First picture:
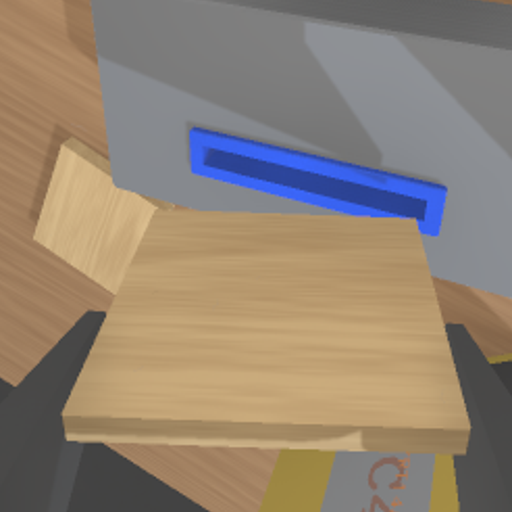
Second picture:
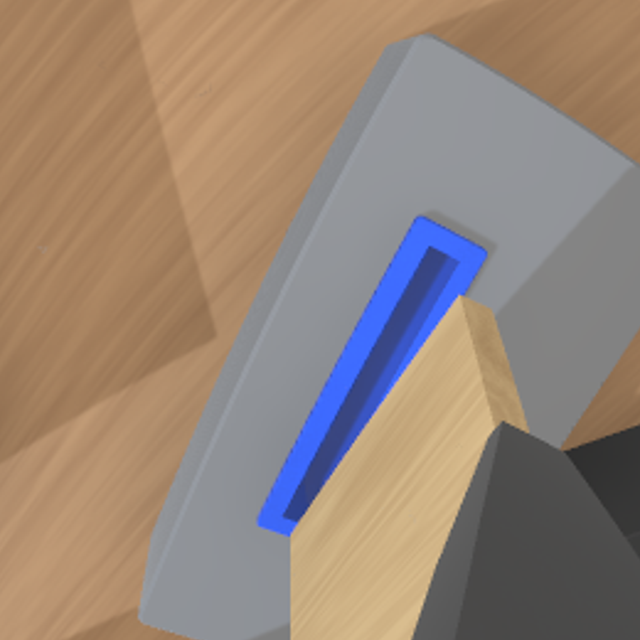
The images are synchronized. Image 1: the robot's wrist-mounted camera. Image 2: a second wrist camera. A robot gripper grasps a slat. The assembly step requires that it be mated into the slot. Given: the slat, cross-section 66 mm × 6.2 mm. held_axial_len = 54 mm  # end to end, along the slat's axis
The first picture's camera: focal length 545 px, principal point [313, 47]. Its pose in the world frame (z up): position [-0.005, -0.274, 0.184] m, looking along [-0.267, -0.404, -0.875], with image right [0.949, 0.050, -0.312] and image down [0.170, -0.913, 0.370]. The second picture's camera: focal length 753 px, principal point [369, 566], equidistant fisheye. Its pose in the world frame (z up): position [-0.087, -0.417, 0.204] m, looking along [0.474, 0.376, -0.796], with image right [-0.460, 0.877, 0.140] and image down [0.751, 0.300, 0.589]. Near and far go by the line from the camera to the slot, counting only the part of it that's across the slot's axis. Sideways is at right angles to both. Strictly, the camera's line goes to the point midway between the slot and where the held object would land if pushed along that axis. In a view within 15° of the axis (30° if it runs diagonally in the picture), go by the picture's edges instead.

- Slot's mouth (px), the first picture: [307, 181]
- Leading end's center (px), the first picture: [285, 223]
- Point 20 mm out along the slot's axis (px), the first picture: [282, 228]
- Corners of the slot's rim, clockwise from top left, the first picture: [202, 145], [427, 200], [423, 221], [203, 165]
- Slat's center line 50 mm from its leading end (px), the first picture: [268, 413]
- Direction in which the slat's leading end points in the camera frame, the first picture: [0.01, -0.34, 0.94]
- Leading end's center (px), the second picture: [377, 434]
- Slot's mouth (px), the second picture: [364, 395]
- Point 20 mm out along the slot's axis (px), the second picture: [379, 438]
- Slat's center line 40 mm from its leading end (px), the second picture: [394, 619]
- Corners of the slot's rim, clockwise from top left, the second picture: [429, 245], [460, 261], [310, 527], [281, 517]
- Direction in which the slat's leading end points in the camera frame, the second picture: [-0.06, -0.81, 0.59]
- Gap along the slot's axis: 18.1 mm
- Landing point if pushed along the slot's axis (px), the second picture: [364, 395]
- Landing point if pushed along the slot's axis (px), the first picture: [308, 181]

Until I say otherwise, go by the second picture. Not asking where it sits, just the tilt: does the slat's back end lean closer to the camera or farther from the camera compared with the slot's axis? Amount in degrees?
Farther, 15°

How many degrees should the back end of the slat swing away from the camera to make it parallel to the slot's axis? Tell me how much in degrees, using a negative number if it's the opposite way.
-15

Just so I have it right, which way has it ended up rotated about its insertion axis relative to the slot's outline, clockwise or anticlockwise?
Anticlockwise

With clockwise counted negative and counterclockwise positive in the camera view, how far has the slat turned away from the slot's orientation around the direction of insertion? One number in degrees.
+2°

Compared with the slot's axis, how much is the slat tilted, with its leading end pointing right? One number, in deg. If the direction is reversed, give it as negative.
9

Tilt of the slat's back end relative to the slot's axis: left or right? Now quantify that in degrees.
Left, 9°
